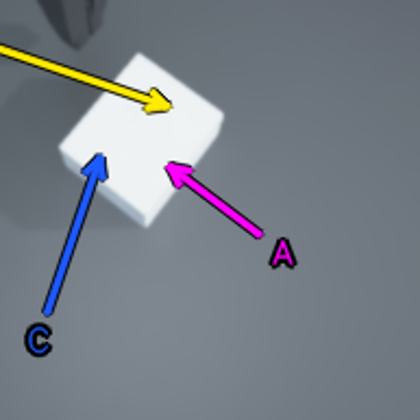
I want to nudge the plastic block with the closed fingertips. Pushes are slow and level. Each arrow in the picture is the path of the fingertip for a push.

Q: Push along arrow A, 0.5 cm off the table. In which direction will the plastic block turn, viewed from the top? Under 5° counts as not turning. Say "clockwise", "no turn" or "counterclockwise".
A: no turn
